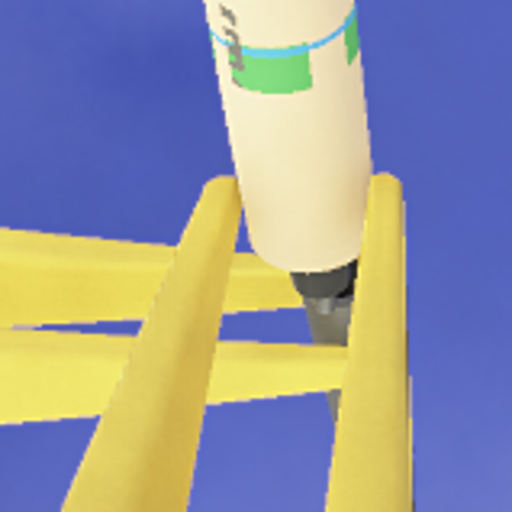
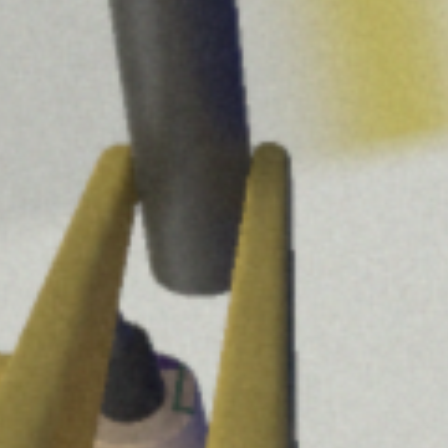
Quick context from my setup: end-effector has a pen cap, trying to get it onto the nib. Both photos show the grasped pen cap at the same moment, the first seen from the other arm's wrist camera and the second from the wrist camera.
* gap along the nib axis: 6.3 mm
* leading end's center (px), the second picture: [205, 261]
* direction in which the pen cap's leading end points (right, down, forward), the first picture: [-0.06, -0.77, -0.63]
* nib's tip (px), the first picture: [325, 307]
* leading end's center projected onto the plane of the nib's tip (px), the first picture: [335, 242]
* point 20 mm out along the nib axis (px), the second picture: [70, 169]
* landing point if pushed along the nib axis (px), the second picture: [214, 303]
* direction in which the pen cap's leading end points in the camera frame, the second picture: [0.03, 0.84, 0.54]
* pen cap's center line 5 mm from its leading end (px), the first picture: [344, 295]
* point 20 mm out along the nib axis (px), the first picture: [341, 400]
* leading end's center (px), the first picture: [339, 273]
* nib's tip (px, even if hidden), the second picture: [107, 308]
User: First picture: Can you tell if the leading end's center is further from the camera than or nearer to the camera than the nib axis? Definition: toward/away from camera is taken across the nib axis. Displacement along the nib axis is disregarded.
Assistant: further
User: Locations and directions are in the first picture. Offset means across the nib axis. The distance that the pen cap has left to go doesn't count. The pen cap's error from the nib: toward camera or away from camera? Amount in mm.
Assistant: Away from camera, 11.9 mm.
